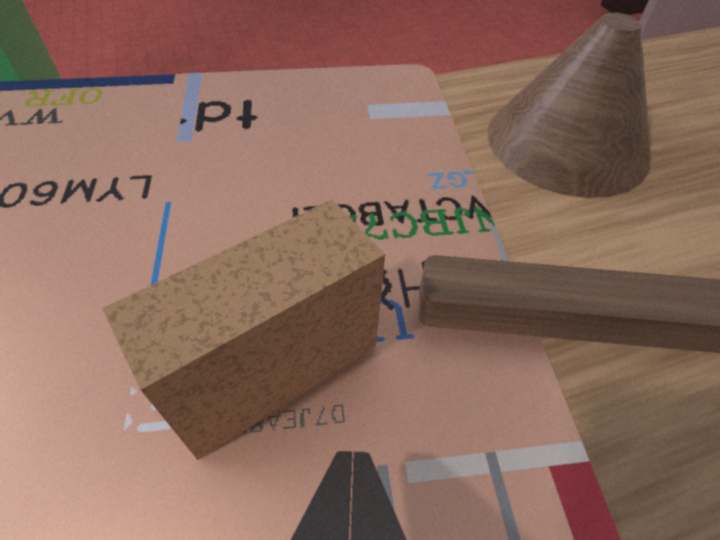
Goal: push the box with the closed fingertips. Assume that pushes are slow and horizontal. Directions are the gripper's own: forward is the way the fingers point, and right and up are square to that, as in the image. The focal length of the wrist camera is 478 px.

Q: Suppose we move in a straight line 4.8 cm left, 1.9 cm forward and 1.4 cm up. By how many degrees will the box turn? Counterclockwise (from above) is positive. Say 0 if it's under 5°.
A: -22

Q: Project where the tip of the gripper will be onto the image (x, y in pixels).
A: (177, 361)

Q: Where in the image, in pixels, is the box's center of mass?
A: (264, 330)

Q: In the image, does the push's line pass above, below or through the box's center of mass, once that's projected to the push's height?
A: Below it

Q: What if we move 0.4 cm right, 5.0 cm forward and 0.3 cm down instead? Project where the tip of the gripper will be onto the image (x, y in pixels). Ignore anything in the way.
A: (366, 371)

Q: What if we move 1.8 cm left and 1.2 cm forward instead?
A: (284, 427)

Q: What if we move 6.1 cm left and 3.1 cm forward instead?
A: (152, 386)

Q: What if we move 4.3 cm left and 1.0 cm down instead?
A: (174, 487)
